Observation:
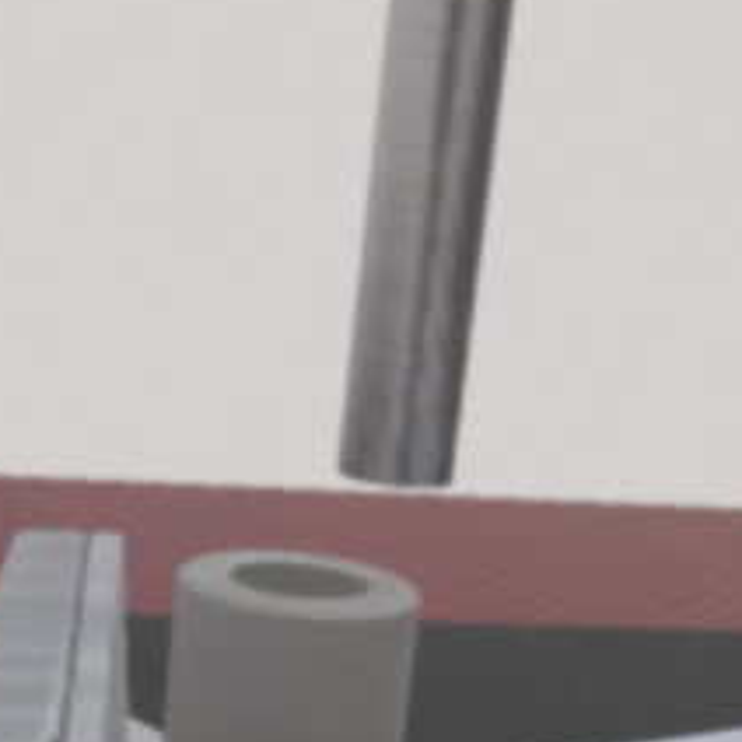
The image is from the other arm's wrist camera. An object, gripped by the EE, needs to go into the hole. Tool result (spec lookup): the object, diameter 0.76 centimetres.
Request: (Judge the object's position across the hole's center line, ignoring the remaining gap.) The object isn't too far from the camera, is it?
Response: Yes, it is.
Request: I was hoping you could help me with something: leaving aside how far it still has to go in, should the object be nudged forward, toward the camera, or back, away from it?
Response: forward
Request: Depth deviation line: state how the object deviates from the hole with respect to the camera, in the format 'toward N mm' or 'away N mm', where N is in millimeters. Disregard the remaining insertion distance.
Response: away 3.3 mm
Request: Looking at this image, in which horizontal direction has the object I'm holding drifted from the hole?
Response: To the right.
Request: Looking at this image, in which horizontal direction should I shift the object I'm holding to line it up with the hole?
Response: To the left.
